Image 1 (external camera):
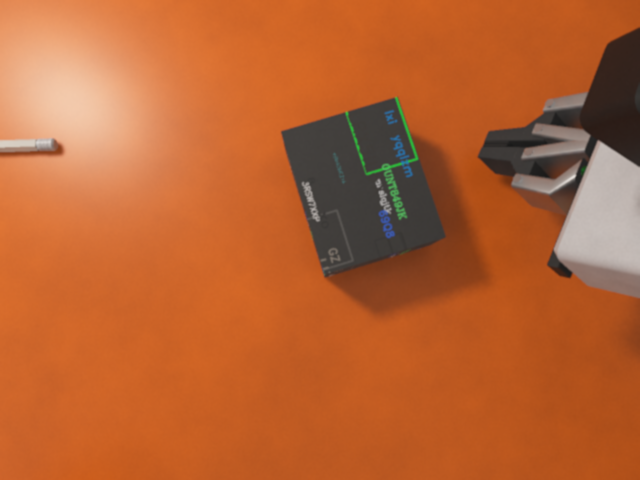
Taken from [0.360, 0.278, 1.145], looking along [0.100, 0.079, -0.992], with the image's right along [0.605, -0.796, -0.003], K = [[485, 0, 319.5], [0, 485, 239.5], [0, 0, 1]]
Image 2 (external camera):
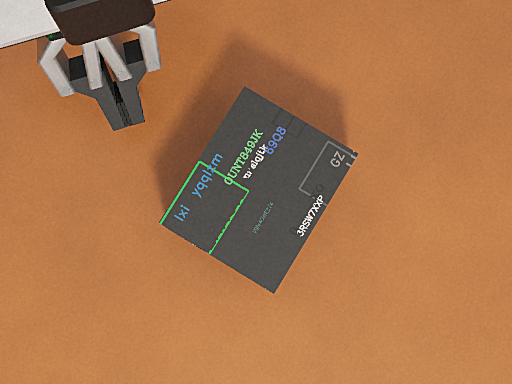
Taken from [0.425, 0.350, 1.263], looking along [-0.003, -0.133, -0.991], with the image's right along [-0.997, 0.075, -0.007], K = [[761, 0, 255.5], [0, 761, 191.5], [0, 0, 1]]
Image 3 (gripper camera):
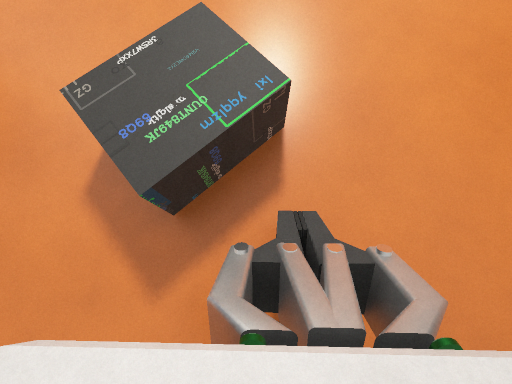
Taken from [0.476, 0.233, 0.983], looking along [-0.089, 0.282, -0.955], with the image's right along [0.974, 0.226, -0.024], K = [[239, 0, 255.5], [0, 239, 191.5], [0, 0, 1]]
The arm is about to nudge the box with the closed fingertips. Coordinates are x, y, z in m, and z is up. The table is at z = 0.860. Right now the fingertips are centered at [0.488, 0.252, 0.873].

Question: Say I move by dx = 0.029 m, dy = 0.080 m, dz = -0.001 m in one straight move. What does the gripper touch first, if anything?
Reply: Nothing
